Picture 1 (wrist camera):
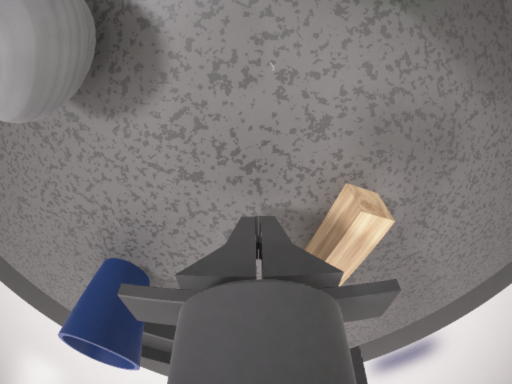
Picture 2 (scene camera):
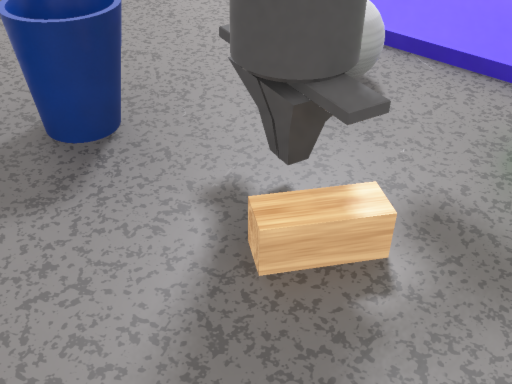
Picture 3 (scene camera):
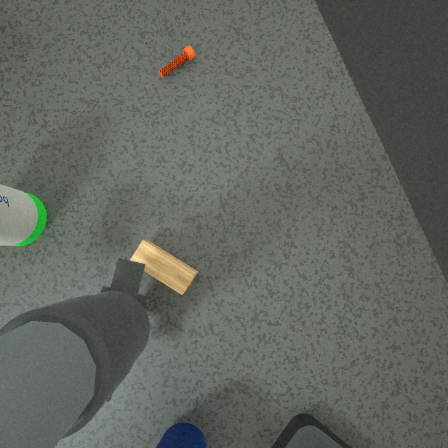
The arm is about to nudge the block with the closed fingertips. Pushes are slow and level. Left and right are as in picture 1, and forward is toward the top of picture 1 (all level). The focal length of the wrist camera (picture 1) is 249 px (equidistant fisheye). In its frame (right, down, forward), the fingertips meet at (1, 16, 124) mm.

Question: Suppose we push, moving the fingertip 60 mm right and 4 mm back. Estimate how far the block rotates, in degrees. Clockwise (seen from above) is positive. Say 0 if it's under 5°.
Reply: 44

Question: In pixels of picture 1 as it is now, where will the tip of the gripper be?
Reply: (366, 226)

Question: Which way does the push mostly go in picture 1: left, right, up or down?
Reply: right

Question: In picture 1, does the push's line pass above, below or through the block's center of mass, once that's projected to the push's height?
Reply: Above it

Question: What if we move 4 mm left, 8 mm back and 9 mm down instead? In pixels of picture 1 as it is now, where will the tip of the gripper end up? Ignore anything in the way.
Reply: (251, 223)

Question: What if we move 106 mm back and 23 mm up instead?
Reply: (257, 344)
